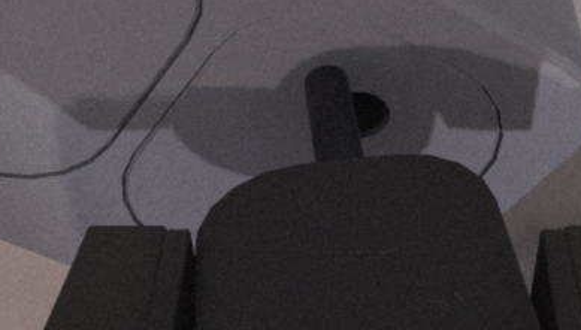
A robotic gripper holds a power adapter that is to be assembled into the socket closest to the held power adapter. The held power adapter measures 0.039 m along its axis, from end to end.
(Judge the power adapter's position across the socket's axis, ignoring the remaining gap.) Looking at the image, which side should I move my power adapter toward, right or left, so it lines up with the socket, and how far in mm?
Left, 2.0 mm

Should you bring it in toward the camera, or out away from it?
Out away from it

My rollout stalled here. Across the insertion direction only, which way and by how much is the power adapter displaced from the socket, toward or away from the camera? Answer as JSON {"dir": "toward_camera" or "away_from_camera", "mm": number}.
{"dir": "toward_camera", "mm": 3.8}

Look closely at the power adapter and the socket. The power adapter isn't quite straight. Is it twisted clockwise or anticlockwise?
anticlockwise

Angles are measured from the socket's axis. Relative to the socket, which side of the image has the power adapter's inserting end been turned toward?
Left

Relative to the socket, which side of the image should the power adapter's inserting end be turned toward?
Right

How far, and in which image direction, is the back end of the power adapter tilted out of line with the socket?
8.0° to the right

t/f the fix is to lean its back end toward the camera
false

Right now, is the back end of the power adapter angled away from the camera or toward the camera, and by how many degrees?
Toward the camera, 3.6 degrees
